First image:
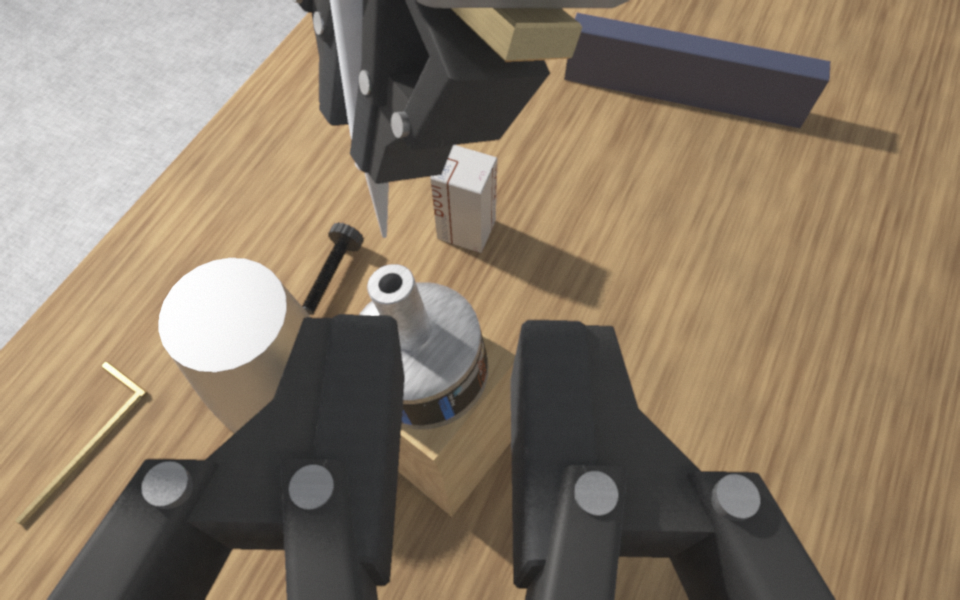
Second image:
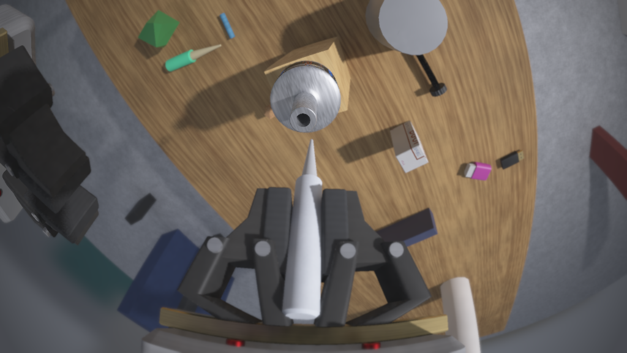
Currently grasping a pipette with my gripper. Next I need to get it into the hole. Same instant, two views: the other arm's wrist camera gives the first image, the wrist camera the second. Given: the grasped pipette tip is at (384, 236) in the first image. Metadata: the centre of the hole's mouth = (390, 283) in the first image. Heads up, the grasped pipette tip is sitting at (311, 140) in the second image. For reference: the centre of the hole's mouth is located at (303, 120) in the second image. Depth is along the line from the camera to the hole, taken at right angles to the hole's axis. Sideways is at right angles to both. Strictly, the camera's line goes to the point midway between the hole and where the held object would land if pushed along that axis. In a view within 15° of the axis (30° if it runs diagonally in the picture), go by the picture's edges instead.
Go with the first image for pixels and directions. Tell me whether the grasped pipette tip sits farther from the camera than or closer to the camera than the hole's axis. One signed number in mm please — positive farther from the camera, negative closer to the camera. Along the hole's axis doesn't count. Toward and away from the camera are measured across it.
5.2
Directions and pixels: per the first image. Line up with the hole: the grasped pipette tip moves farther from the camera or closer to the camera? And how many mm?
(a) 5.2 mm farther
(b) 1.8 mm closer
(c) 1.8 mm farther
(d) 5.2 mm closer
d
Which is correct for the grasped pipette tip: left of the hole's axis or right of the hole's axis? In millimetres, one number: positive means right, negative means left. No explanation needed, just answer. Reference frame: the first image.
3.4
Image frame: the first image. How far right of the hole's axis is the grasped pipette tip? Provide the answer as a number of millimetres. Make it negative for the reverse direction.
3.4
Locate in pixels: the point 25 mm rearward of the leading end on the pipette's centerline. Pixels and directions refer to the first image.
(376, 168)
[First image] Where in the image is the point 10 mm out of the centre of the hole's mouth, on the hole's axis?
(382, 263)
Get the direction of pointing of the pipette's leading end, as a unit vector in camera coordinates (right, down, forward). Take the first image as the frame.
[-0.03, 0.61, 0.79]
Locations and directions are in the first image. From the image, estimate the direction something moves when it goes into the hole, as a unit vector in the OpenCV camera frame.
[0.13, 0.55, 0.83]
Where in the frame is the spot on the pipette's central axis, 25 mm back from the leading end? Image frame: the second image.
(309, 178)
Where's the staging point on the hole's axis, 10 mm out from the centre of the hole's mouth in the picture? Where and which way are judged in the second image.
(302, 128)
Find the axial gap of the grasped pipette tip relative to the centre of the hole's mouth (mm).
14.0
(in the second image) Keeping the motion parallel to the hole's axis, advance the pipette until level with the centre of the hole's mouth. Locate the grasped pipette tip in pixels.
(312, 128)
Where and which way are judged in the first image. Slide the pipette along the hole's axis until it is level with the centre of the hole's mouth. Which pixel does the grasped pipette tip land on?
(396, 265)
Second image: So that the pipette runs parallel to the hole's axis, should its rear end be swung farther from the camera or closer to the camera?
closer
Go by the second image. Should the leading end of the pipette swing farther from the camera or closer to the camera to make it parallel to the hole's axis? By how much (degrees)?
10° farther
